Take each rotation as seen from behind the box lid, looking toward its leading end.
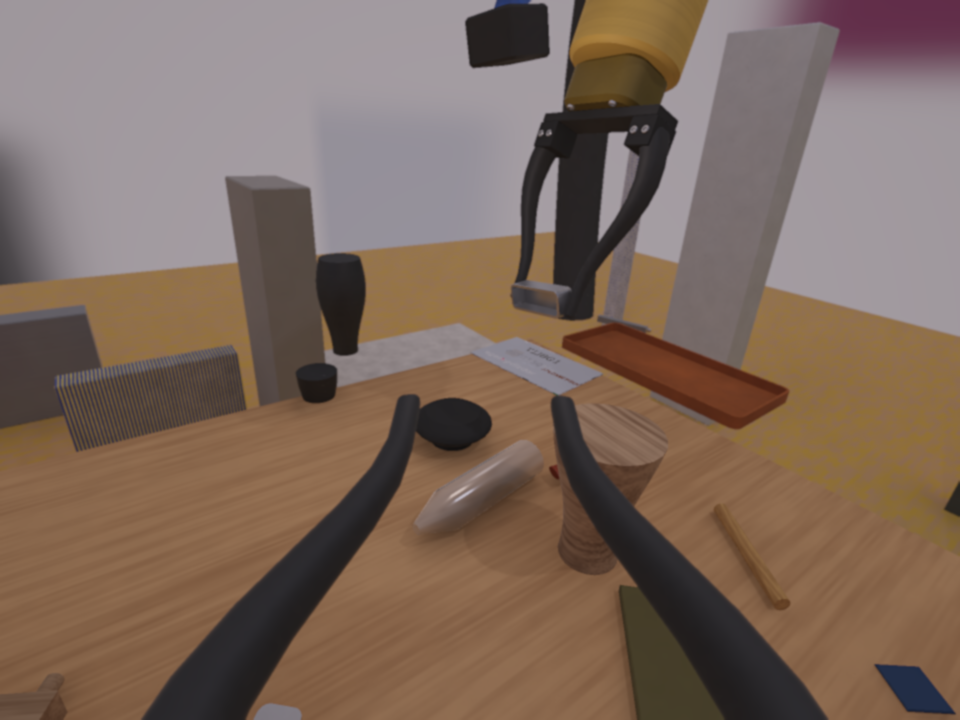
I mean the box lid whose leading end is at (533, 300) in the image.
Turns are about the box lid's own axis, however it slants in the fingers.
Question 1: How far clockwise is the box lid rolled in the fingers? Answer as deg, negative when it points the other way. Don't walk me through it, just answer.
5
